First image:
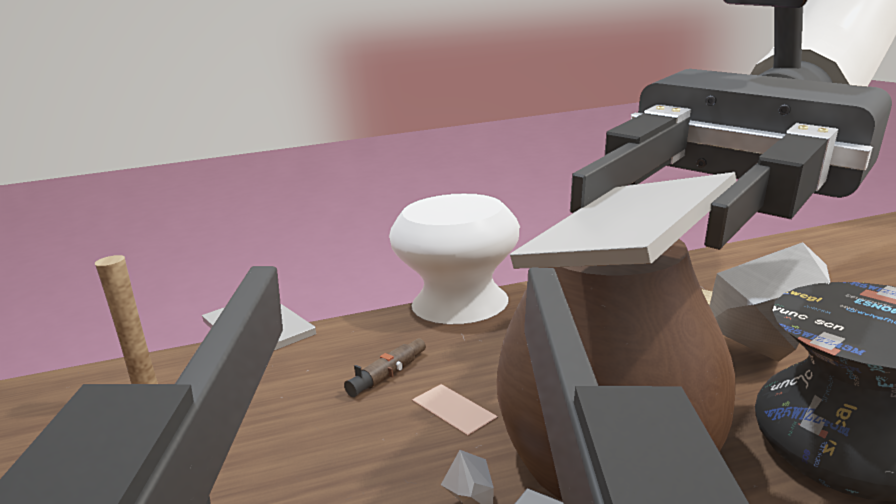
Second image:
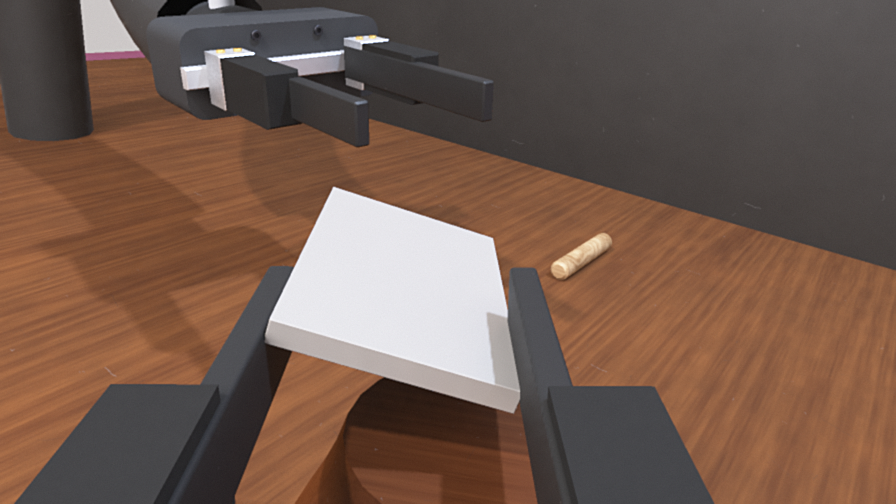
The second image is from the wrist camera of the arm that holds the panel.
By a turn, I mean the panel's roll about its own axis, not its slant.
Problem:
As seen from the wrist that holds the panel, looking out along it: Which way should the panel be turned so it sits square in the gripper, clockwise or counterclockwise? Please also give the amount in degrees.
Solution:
counterclockwise, 19 degrees
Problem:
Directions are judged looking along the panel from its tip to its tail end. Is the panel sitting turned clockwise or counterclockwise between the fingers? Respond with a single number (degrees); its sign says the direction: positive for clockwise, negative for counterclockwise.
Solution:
-19
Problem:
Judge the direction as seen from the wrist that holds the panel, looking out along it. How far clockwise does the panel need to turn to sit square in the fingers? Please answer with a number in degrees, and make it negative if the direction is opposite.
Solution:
-19
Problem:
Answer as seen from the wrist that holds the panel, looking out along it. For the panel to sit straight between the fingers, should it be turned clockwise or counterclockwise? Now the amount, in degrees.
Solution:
counterclockwise, 19 degrees
